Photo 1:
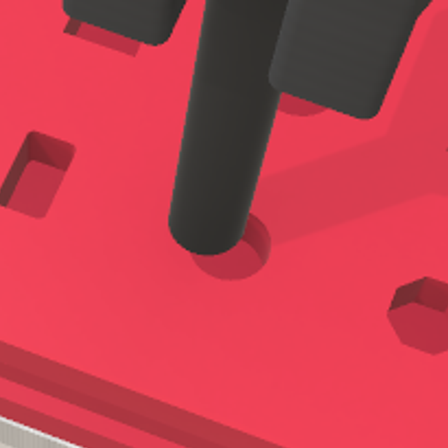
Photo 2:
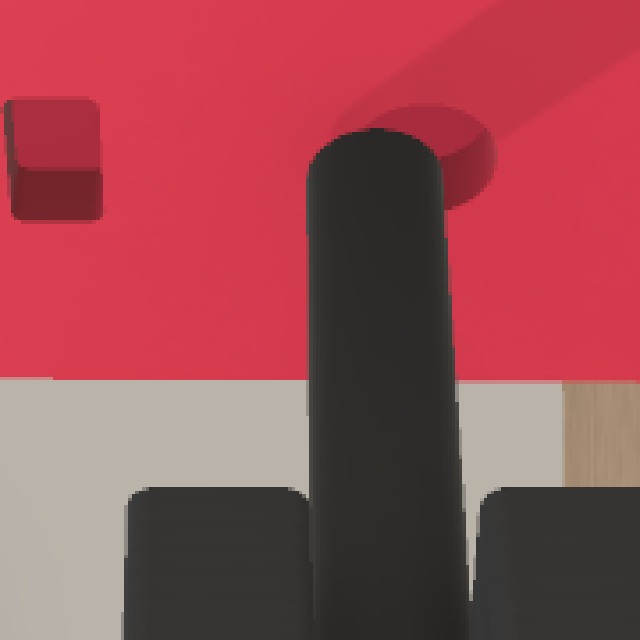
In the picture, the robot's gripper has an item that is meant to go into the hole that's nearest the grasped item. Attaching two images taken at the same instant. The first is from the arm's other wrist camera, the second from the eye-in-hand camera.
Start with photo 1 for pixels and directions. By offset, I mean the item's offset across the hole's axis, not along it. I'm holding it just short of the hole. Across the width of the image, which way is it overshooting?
To the left.
